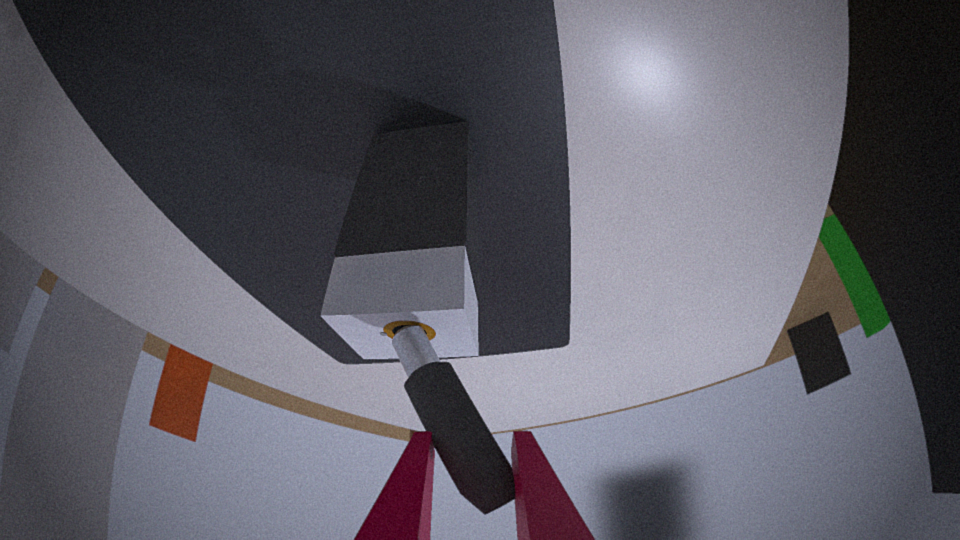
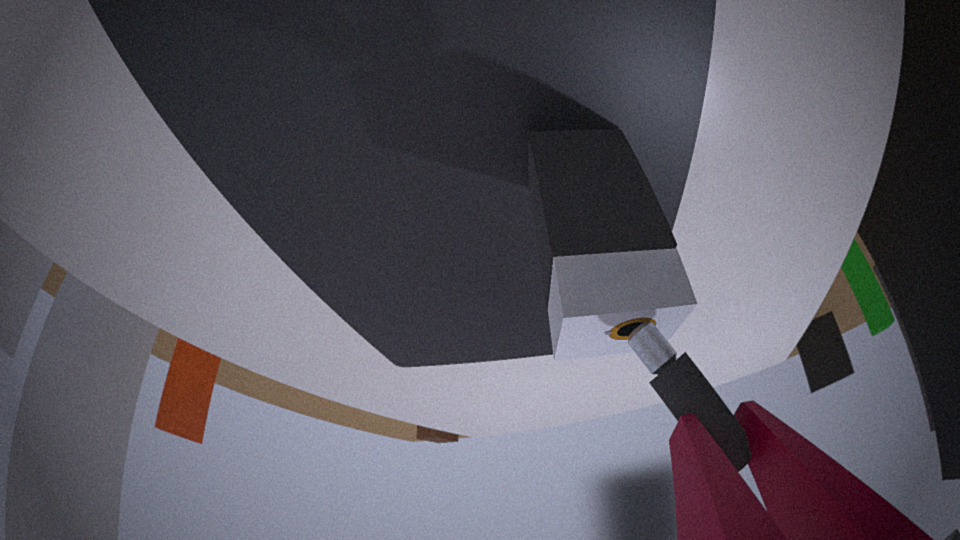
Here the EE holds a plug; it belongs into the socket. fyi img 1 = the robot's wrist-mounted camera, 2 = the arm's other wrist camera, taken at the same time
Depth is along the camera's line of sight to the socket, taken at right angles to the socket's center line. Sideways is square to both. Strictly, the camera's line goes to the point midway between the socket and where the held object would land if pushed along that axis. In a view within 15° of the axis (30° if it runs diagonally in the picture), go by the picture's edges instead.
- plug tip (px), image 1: (405, 332)
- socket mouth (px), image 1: (409, 332)
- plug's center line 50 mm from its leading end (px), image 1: (500, 504)
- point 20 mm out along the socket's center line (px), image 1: (404, 402)
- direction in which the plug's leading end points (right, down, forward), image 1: [-0.49, -0.70, 0.52]
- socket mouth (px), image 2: (632, 329)
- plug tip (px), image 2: (637, 329)
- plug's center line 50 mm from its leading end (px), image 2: (738, 464)
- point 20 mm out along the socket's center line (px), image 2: (646, 394)
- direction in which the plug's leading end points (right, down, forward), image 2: [-0.49, -0.70, 0.52]
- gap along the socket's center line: 1.7 mm
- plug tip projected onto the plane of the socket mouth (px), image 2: (636, 324)
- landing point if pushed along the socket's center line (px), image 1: (406, 327)
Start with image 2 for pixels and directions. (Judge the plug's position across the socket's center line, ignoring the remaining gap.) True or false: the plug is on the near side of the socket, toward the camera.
True
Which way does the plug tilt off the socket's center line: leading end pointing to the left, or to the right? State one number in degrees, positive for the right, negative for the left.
-25
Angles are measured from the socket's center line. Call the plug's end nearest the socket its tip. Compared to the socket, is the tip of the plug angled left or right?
Left.
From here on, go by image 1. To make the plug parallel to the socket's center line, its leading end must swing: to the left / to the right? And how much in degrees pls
right, 27 degrees
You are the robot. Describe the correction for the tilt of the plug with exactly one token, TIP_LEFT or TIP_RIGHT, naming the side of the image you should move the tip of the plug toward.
TIP_RIGHT
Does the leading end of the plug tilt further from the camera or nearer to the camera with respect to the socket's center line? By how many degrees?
further, 8 degrees
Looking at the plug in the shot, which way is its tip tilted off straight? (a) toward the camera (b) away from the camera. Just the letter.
b
